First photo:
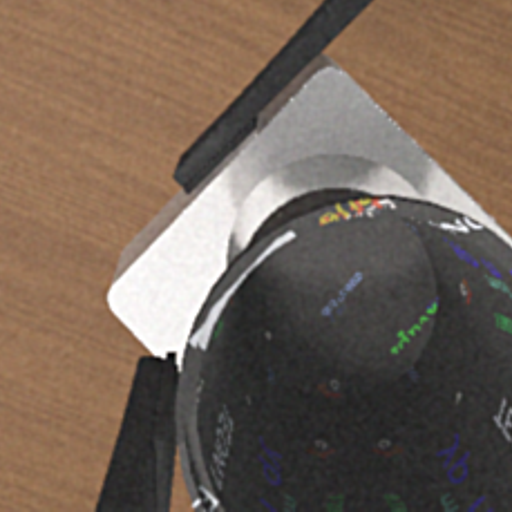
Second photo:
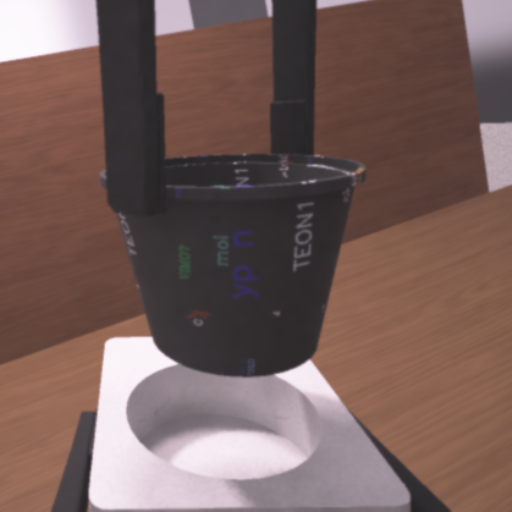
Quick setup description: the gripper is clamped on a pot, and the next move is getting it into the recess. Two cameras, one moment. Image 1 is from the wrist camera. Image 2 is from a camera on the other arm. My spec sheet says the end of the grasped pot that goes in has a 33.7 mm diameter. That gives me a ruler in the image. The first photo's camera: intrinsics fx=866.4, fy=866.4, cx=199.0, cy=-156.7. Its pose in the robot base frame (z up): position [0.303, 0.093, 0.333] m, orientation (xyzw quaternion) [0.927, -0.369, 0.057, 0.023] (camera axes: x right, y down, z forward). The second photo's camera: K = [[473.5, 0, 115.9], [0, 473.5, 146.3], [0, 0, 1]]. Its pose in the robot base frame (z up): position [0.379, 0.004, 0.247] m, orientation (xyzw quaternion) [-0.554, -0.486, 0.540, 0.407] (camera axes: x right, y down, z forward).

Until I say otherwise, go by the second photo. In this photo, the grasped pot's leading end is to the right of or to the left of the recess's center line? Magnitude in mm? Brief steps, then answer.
Leading end at [231, 332], recess at [219, 408]
Gap along the axis ≈ 16.6 mm
Pushed straight in, it lands at [233, 408]
Its miss has a component of 13.6 px right
Scale that way ≈ 4.83 px/mm
Offset = 13.6 / 4.83 = 2.8 mm
=> right, 2.8 mm
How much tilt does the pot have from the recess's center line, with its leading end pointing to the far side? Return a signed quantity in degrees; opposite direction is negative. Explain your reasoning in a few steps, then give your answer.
If it were straight, the pot would be seen about 66° from end-on
It's seen about 64° from end-on
Its tail end leans 66 - 64 = 2° to the near side, so its leading end points to the far side
=> +2
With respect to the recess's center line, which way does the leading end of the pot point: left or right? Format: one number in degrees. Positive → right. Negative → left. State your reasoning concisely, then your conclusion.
Leading end at [231, 332]
30 mm back along its center line: [225, 192]
If it were straight, that would be at [227, 191]
The difference has a component of 2.1 px left
At about 4.96 px/mm, that's 2.1 / 4.96 = 0.4 mm
Its tail end leans asin(0.4 / 30) = 1° that way, so its leading end points right
=> +1
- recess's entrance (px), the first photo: [336, 266]
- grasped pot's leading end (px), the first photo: [338, 293]
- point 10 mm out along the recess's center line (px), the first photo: [343, 290]
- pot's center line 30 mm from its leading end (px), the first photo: [376, 393]
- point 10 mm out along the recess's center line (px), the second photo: [218, 362]
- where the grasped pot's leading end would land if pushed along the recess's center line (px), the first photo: [325, 254]
